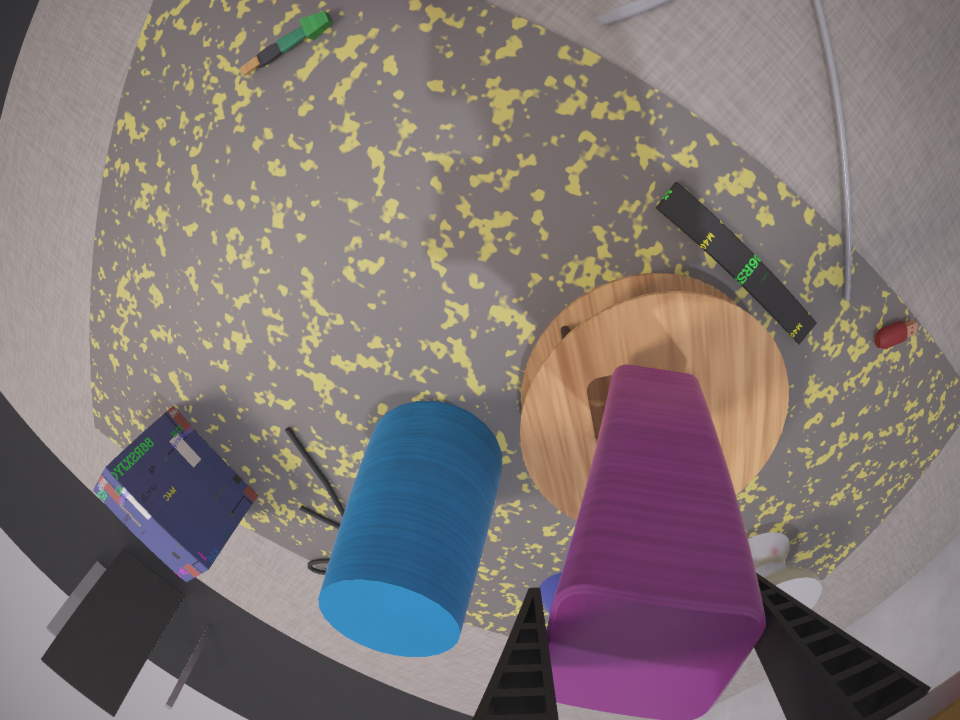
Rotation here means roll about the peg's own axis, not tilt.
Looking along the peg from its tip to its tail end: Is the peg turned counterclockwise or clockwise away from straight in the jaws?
counterclockwise
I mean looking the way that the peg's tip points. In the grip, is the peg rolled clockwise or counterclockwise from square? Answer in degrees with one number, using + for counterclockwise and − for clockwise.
-4.8
